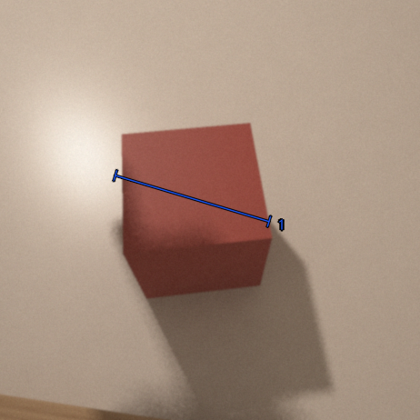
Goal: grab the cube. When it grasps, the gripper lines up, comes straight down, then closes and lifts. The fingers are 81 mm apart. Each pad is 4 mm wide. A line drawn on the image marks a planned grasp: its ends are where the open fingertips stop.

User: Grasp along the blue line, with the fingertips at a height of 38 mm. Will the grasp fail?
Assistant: No
